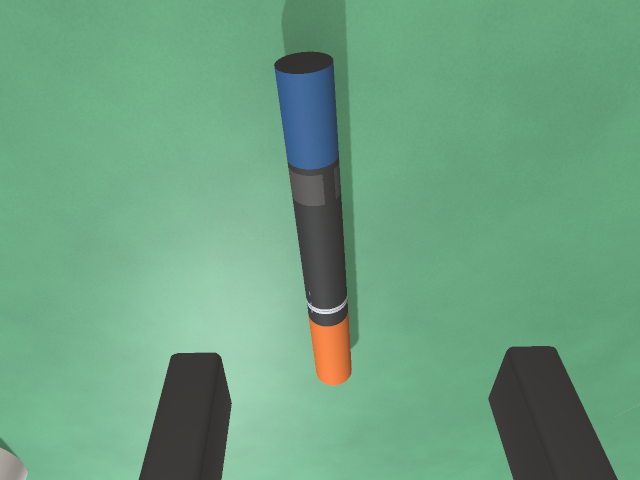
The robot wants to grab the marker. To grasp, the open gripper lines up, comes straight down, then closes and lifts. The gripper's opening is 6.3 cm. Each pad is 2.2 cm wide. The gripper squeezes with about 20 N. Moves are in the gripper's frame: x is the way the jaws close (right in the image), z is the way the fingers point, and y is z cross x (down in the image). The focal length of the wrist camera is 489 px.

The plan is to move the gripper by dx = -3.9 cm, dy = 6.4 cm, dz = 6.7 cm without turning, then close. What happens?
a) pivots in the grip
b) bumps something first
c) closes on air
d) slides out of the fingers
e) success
b

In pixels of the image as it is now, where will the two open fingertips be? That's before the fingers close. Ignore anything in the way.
(174, 331) and (323, 328)

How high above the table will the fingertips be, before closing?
0.5 cm

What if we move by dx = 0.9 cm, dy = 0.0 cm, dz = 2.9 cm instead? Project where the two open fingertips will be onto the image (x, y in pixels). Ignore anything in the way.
(271, 288) and (495, 284)

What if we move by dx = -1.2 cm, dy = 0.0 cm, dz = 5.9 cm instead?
(213, 223) and (406, 220)
